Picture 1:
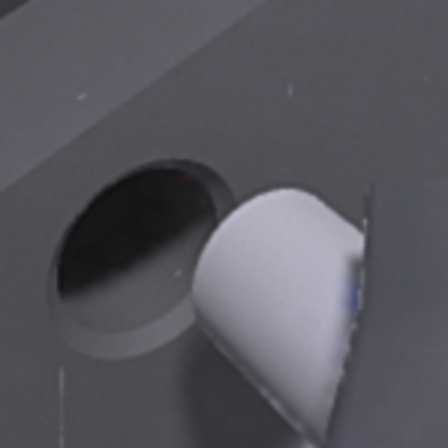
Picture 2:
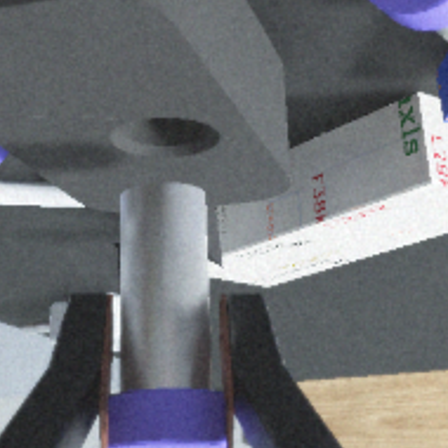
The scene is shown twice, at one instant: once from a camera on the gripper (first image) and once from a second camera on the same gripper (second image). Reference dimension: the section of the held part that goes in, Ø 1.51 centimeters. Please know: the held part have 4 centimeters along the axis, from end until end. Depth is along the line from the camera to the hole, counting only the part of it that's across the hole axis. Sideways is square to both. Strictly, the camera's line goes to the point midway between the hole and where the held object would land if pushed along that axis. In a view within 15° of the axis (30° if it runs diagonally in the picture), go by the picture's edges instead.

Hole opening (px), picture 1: (147, 258)
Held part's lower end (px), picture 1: (266, 268)
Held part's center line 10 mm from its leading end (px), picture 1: (327, 324)
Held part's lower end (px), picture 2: (163, 195)
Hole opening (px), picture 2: (165, 138)
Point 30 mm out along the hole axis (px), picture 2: (165, 319)
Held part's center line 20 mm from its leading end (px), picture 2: (164, 314)
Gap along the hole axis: 7.7 mm
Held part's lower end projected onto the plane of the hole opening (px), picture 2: (163, 154)
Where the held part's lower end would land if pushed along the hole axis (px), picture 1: (223, 229)
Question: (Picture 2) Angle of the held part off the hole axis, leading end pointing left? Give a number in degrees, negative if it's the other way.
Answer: 1
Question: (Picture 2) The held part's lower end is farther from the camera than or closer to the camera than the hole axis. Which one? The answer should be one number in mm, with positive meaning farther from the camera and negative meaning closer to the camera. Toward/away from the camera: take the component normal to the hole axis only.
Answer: 7.9
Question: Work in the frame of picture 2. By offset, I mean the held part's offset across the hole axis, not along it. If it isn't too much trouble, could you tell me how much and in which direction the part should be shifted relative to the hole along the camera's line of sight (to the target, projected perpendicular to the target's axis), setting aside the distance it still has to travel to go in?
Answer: 7.9 mm toward the camera
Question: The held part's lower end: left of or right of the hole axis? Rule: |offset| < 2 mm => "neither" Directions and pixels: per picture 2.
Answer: neither
